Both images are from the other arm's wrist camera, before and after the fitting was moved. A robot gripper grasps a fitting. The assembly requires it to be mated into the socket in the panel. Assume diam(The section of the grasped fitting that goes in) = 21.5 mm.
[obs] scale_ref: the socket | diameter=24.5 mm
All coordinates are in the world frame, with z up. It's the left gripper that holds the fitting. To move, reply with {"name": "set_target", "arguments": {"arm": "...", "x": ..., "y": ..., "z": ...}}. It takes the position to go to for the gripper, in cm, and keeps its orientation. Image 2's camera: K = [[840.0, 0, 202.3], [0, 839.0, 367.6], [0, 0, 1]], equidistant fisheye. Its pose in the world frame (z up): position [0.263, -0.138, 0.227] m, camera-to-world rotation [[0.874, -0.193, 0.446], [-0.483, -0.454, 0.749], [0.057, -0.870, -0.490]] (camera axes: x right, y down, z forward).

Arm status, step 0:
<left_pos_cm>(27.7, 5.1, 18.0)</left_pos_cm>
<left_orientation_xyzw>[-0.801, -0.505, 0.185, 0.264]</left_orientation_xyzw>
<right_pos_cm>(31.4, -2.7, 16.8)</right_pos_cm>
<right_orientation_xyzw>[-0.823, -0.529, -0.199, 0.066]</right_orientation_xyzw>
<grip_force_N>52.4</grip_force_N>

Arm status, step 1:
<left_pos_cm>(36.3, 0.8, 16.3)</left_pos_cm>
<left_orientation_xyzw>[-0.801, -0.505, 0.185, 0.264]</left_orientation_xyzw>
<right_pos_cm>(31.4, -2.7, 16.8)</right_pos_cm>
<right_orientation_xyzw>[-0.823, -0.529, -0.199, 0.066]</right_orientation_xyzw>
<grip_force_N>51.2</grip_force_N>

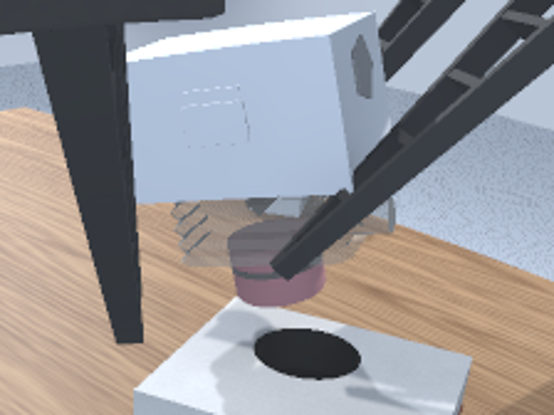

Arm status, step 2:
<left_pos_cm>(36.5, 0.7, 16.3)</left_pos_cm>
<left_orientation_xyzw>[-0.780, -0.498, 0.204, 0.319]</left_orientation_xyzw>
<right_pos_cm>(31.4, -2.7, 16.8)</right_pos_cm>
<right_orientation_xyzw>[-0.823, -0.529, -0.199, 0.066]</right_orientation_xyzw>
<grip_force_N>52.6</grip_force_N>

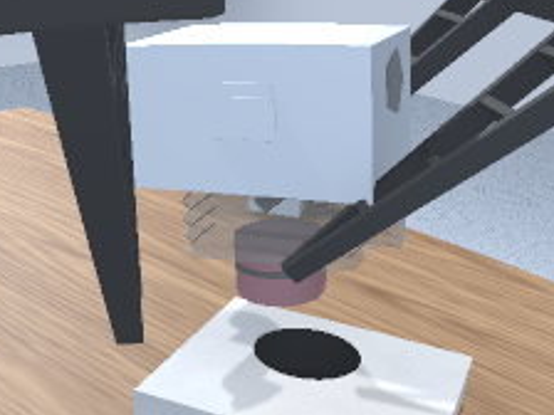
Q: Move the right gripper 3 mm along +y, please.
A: {"name": "set_target", "arguments": {"arm": "right", "x": 31.4, "y": -2.4, "z": 16.8}}

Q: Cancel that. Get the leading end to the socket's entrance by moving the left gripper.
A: {"name": "set_target", "arguments": {"arm": "left", "x": 36.2, "y": -1.0, "z": 15.5}}

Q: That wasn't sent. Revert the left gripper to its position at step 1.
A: {"name": "set_target", "arguments": {"arm": "left", "x": 36.3, "y": 0.8, "z": 16.3}}
